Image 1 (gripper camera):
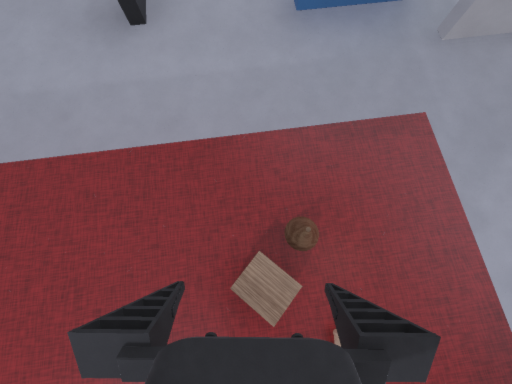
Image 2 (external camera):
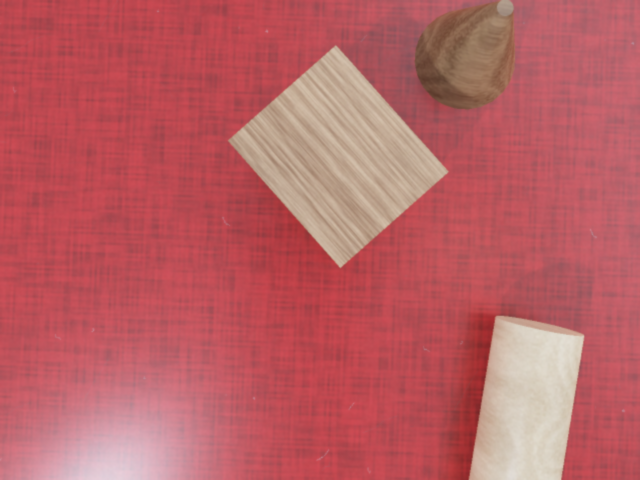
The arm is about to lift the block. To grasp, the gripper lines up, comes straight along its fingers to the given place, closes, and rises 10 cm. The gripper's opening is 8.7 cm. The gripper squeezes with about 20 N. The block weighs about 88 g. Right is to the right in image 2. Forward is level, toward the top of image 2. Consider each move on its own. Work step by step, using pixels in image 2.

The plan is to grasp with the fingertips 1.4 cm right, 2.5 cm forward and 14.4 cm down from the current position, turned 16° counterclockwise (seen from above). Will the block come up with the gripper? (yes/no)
Open fingertips: (238, 76) and (453, 54)
Their height above the table: 3.1 cm
Way in: clear.
The fingers overlap it by 2.0 cm from their tips.
They meet a corner or a slope.
That's too steep for friction to hold.
Answer: no

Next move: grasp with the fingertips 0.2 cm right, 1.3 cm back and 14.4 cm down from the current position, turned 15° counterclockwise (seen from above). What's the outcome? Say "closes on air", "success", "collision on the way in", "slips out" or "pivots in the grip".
Open fingertips: (207, 169) and (425, 152)
Their height above the table: 3.1 cm
Way in: a finger hits the block at (440, 178).
Answer: collision on the way in

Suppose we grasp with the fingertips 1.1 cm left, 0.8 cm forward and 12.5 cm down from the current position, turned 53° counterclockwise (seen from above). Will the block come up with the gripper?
Open fingertips: (186, 173) and (367, 8)
Their height above the table: 5.0 cm
Way in: clear.
Between the pads: nothing. They close 0.4 cm short of it.
Answer: No

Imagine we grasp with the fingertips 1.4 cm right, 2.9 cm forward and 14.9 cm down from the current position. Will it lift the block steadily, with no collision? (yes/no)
Open fingertips: (240, 41) and (447, 78)
Their height above the table: 2.6 cm
Way in: clear.
The fingers overlap it by 2.6 cm from their tips.
They meet a corner or a slope.
That's too steep for friction to hold.
Answer: no
